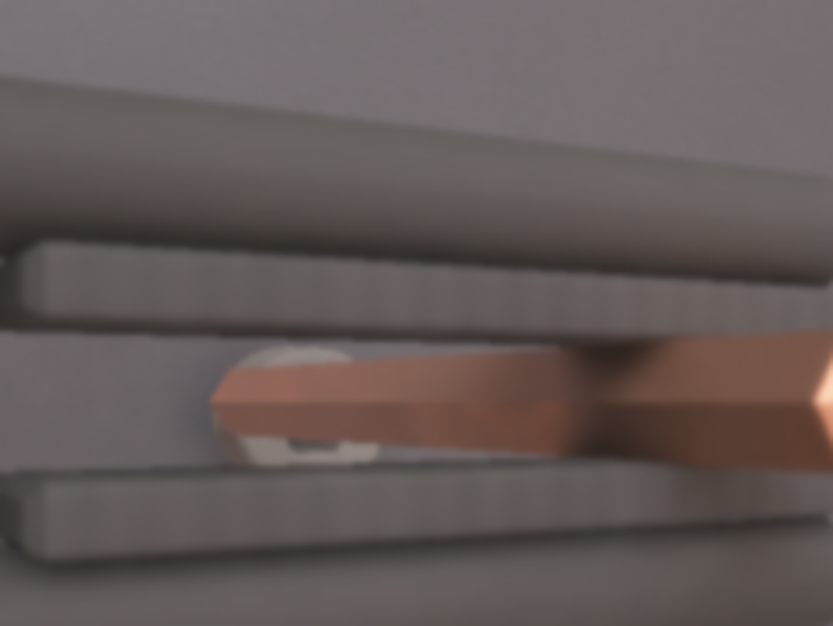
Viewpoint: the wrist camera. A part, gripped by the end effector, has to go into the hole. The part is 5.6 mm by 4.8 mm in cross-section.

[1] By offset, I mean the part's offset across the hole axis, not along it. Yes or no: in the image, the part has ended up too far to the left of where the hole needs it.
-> Yes

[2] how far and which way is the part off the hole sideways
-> 7 mm left

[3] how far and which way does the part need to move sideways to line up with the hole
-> 7 mm right

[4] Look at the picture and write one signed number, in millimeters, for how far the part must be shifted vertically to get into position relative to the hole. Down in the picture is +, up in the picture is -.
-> +2 mm

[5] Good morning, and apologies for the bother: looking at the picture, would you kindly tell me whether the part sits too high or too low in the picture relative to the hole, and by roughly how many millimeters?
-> Too high, by 2 mm

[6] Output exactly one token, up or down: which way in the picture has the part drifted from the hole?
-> up

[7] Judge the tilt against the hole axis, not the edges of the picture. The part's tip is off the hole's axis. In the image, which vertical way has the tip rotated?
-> Down

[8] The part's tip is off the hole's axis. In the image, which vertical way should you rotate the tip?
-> Up

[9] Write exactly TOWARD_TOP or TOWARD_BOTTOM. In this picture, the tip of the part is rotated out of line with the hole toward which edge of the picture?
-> TOWARD_BOTTOM
